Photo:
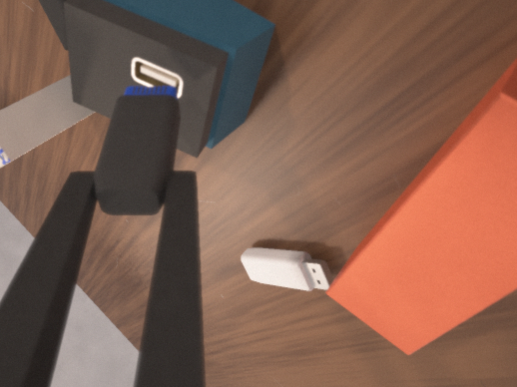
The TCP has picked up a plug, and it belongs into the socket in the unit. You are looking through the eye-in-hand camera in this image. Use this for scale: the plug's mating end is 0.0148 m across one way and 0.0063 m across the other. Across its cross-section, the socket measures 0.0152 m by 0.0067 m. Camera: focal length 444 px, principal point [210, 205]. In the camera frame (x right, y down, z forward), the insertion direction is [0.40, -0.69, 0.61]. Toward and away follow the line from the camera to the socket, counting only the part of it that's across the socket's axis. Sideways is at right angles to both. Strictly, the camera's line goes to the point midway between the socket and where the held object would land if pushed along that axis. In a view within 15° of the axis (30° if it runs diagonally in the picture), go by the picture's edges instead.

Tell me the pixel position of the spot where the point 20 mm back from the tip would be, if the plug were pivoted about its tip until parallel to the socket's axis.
[115, 135]
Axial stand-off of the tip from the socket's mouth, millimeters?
6.9 mm
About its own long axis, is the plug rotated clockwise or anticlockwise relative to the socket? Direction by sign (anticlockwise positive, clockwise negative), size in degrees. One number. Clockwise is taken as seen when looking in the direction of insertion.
+13
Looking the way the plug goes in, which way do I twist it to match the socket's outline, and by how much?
Clockwise, 13°
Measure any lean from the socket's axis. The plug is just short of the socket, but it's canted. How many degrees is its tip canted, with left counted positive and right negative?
+16°
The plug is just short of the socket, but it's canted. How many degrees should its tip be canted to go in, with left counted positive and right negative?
-16°
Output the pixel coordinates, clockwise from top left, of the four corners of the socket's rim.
[134, 59], [180, 78], [177, 96], [134, 77]
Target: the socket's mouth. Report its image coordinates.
[156, 78]
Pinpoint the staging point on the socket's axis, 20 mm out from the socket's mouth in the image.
[121, 115]
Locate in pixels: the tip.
[152, 95]
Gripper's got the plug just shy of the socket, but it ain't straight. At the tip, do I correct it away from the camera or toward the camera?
Toward
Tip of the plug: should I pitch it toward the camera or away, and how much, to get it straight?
Toward, 14°
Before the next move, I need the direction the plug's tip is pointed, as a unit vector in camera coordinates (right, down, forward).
[0.04, -0.74, 0.67]
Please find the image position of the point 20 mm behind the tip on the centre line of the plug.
[142, 139]
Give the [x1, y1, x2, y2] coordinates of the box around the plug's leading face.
[125, 85, 178, 104]
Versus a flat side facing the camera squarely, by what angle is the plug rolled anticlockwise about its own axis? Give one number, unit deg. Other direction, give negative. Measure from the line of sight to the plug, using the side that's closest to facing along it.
+18
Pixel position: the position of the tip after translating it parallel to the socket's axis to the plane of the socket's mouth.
[163, 82]
